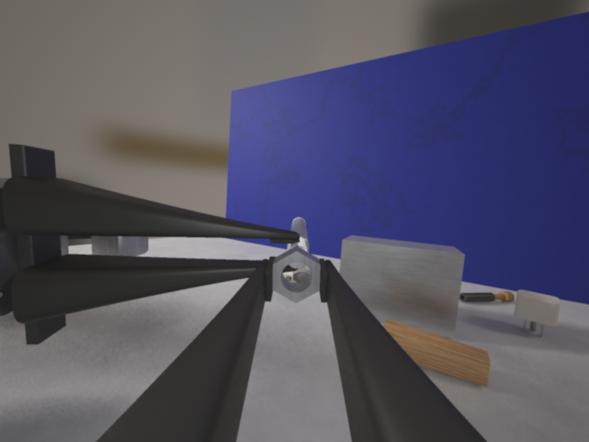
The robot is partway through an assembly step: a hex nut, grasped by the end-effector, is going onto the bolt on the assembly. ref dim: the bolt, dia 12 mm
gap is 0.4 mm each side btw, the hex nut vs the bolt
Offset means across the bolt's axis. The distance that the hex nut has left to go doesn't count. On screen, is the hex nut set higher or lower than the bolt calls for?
lower
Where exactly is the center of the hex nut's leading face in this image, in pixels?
x=296, y=269
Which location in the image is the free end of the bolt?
x=297, y=257
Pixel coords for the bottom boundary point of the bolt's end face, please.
x=297, y=268
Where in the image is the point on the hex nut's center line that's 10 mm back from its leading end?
x=296, y=277
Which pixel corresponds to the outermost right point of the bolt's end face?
x=309, y=257
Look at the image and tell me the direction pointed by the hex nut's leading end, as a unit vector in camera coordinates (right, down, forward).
[0.01, -0.14, 0.99]
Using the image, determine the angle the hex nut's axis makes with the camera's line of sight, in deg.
18°
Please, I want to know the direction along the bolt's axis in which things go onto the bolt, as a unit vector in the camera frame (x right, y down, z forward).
[0.02, -0.13, 0.99]
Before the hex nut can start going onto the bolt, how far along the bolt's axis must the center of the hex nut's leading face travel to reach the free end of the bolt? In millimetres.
Hard to tell when looking along the axis: roughly 8 to 22 mm. A look from the side would settle it.
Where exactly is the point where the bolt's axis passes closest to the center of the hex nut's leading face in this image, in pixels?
x=297, y=263
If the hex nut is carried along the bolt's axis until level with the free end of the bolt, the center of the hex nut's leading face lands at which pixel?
x=296, y=263
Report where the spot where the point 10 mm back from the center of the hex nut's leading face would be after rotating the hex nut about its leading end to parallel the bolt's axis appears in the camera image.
x=296, y=277
